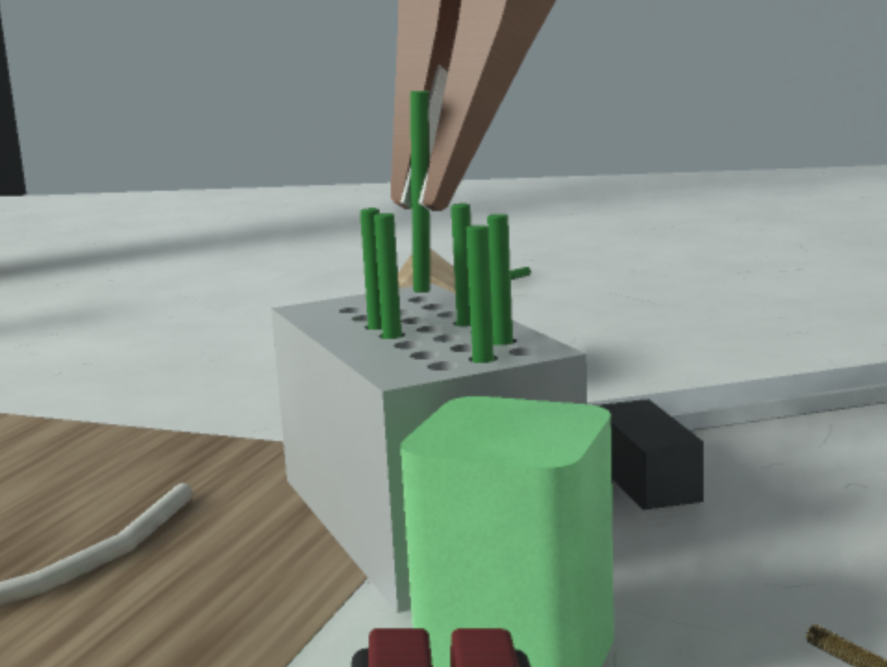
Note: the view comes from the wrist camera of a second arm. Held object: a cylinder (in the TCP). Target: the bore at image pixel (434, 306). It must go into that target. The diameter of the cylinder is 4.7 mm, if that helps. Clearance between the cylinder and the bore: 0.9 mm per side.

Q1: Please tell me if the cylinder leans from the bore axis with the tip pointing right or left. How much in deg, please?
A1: left, 3°
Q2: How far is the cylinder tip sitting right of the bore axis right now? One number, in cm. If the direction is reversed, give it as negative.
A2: -0.3
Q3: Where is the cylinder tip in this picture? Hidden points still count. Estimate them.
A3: [421, 291]
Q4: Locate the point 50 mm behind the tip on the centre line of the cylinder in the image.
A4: [419, 94]
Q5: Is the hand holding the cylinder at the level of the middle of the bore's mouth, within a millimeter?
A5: no
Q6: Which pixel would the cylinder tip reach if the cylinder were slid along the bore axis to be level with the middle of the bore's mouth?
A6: [422, 305]
